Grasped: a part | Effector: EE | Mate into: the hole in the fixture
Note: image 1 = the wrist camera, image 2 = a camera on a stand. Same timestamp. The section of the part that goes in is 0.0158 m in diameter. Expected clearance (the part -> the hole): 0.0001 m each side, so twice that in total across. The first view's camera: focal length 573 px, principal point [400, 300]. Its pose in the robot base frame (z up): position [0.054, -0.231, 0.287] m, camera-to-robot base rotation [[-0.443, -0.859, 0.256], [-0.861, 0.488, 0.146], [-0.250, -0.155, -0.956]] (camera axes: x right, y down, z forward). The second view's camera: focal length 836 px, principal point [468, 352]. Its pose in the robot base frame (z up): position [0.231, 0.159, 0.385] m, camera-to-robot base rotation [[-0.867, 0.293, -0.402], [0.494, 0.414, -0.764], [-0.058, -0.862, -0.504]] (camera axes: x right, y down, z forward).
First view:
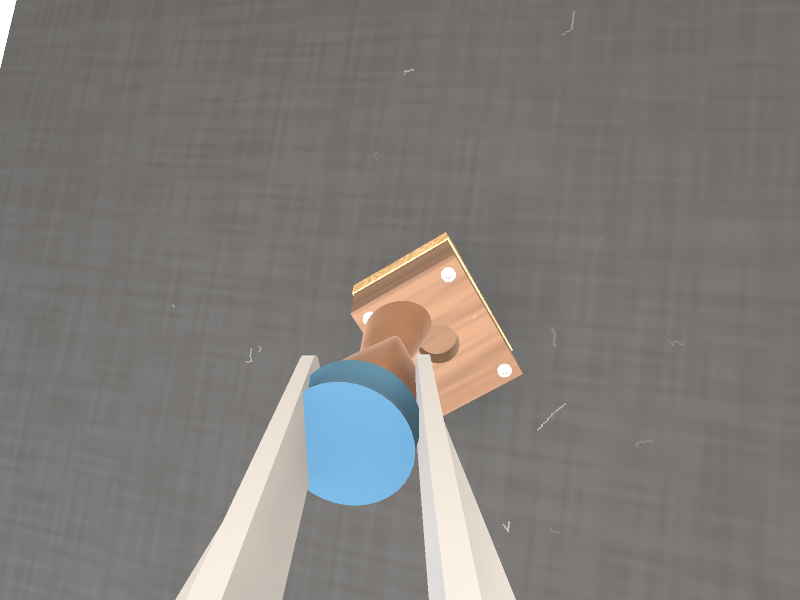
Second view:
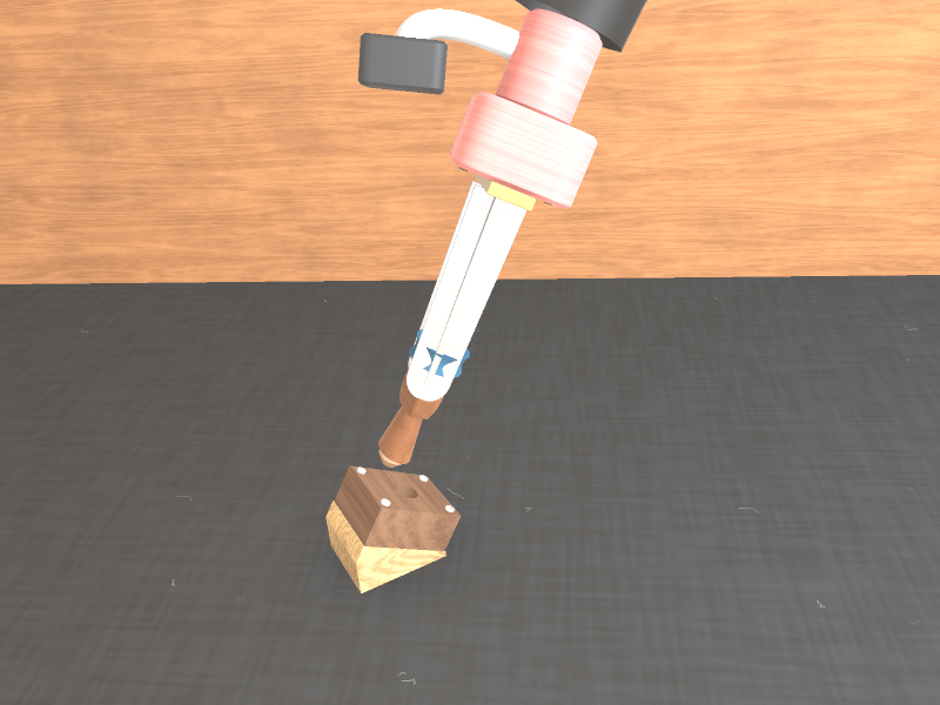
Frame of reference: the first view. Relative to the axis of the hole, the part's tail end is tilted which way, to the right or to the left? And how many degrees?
10° left
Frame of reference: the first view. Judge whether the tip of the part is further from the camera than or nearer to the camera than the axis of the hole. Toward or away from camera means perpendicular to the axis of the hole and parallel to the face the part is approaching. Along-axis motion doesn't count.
Nearer
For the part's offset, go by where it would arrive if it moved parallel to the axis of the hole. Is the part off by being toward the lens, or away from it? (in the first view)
Toward the lens, 18.9 mm.
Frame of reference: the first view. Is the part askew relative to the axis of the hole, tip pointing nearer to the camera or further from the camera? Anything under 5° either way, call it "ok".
ok
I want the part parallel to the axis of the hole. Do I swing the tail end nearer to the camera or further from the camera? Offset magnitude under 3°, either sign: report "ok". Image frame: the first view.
ok
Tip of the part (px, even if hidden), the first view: [401, 319]
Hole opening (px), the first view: [438, 344]
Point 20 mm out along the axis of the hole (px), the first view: [443, 366]
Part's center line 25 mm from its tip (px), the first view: [389, 346]
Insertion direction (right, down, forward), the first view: [-0.01, -0.31, 0.95]
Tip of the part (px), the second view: [388, 463]
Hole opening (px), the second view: [405, 490]
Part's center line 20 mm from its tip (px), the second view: [401, 435]
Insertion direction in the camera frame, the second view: [-0.40, 0.89, 0.22]
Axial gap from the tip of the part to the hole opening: 18.3 mm
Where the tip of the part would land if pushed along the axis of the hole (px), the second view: [376, 490]
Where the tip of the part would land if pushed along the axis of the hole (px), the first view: [400, 302]
